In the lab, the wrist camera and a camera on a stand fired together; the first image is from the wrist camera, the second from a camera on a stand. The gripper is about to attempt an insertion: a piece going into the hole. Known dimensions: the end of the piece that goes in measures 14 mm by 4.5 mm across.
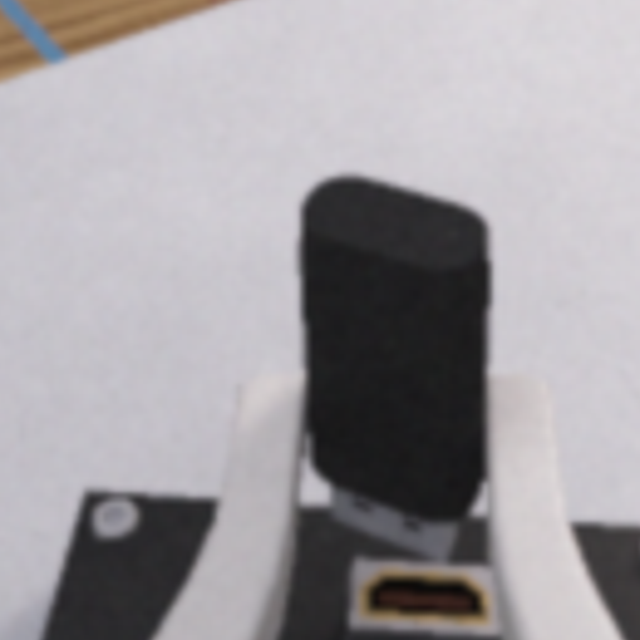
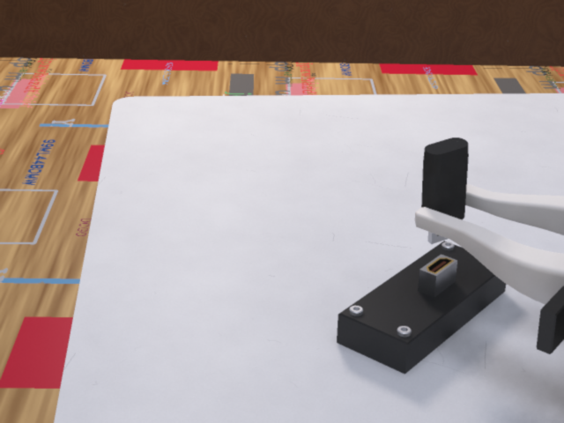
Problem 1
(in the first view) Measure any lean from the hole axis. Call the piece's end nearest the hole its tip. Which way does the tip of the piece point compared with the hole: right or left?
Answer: Right
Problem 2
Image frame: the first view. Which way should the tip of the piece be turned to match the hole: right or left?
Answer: Left
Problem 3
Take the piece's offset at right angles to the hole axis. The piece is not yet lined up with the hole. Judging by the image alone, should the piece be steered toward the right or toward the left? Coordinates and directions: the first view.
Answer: Toward the right
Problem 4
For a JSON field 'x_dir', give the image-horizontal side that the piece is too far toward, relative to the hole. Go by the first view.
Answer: left
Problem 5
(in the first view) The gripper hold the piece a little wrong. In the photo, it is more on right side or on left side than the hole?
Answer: Left side
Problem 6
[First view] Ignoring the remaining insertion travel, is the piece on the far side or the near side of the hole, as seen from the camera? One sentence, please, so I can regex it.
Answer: It is on the near side.
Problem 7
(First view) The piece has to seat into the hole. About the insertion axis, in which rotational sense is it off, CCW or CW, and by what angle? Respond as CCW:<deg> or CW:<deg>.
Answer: CW:23
